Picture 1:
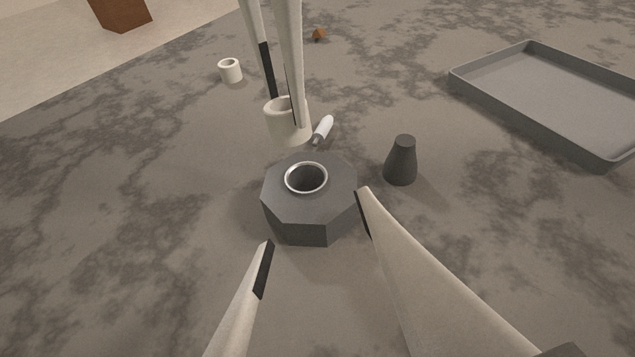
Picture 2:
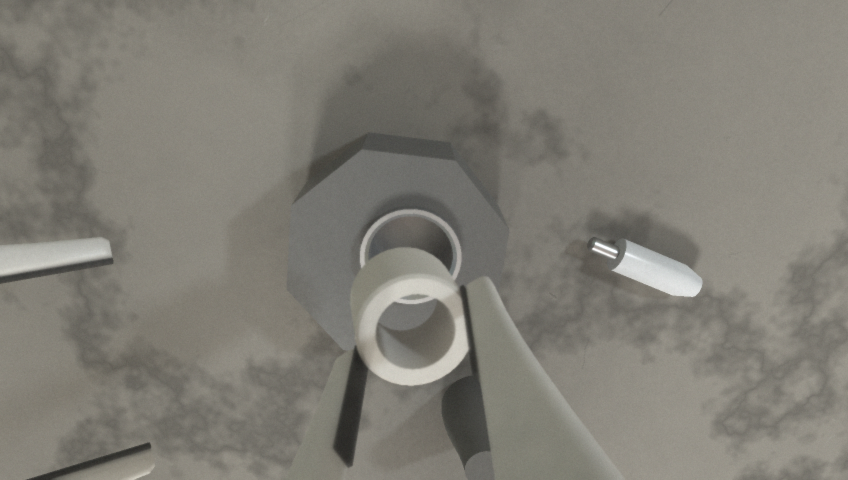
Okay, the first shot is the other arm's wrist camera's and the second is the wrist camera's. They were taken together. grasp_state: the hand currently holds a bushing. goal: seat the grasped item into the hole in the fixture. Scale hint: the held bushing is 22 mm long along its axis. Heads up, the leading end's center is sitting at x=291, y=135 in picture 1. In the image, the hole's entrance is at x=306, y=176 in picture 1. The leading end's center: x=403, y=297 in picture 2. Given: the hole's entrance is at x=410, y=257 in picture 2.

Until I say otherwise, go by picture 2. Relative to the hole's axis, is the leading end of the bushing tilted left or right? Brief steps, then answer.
Leading end at x=403, y=297
20 mm back along its center line: x=414, y=329
If it were straight, that would be at x=401, y=336
The difference has a component of 13.0 px right
At about 4.53 px/mm, that's 13.0 / 4.53 = 2.9 mm
Its tail end leans asin(2.9 / 20) = 8° that way, so its leading end points left
Answer: left
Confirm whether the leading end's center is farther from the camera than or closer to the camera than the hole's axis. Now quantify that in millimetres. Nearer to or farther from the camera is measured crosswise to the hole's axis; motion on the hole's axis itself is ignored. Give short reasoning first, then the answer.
Picture 2: leading end at x=403, y=297, hole at x=410, y=257
Picture 1: leading end at x=291, y=135, hole at x=306, y=176
Let g be the gap along the axis, d the offset away from picture 2's camera, and s the offset to the right in picture 2
s ≈ -1.9 mm
In picture 2 it looks 10.0 mm out along the axis: 0.36 g + 0.93 d + 0.01 s = 10.0
In picture 1 it looks 26.7 mm out along the axis: 0.68 g - 0.1 d + 0.72 s = 26.7
Solving: g = 40.6 mm, d = -4.9 mm
Answer: 4.9 mm closer
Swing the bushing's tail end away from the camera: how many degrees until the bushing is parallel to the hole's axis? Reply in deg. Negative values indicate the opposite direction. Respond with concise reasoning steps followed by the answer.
Leading end at x=403, y=297
20 mm back along its center line: x=414, y=329
If it were straight, that would be at x=401, y=336
The difference has a component of 6.6 px closer to the camera
At about 4.04 px/mm, that's 6.6 / 4.04 = 1.6 mm
Its tail end leans asin(1.6 / 20) = 5° that way, so its leading end points farther from the camera
Answer: +5
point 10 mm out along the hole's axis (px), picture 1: x=304, y=166
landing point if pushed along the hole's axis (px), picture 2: x=405, y=242
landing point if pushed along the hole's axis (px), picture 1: x=299, y=178
